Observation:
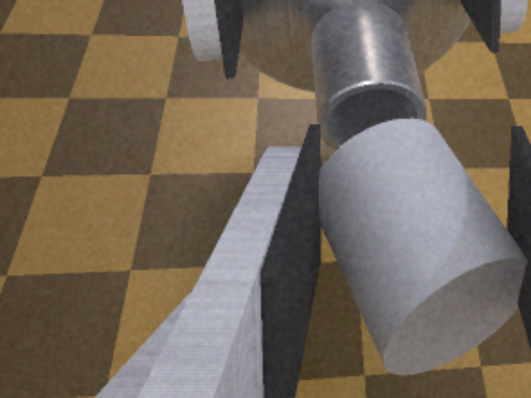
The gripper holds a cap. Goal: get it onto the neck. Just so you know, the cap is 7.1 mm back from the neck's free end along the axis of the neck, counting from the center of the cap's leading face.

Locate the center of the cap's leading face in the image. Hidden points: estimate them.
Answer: x=378, y=171
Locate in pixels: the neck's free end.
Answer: x=373, y=121
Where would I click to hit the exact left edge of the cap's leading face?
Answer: x=311, y=203
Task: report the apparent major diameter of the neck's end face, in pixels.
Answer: 110 px
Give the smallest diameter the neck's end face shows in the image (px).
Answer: 75 px
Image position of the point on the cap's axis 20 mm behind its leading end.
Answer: x=443, y=286
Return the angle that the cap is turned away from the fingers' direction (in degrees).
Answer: 37 degrees
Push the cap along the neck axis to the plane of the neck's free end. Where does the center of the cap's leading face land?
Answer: x=372, y=135
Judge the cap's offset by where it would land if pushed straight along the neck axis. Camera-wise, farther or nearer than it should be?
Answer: Farther
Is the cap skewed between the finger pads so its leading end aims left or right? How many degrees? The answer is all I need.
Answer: Left, 27 degrees
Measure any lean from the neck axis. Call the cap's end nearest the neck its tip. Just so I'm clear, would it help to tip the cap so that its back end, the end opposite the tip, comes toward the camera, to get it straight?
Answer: Yes
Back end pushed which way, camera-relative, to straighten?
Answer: Toward the camera.
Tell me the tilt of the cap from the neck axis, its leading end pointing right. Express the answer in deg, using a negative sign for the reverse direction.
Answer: -17
